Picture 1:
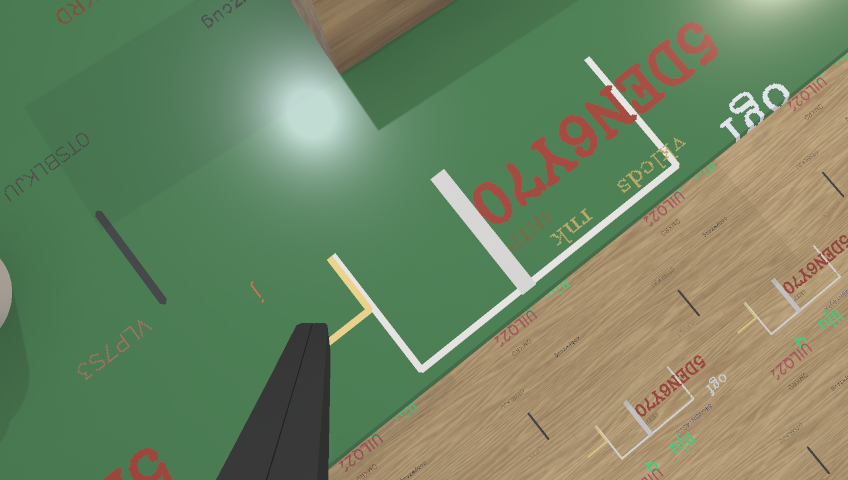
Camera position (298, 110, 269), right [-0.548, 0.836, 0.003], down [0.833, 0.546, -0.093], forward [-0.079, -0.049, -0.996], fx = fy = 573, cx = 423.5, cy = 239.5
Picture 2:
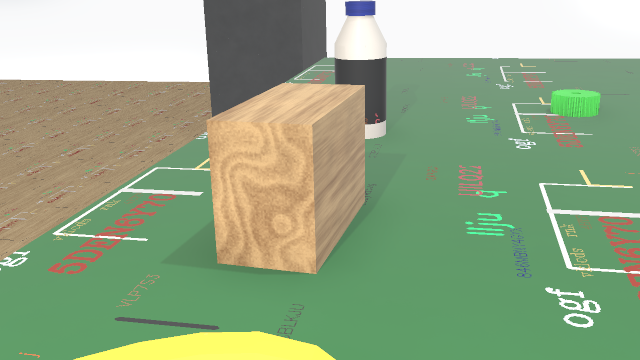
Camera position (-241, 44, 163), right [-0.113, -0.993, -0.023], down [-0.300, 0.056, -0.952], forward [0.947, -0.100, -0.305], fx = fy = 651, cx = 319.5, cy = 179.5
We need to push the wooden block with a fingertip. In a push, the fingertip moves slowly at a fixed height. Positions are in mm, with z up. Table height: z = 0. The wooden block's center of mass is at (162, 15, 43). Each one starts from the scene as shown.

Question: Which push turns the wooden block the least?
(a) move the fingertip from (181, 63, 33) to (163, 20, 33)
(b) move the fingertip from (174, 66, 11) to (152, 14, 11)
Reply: (a)

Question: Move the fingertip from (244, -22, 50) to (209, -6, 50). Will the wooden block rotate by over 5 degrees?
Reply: No
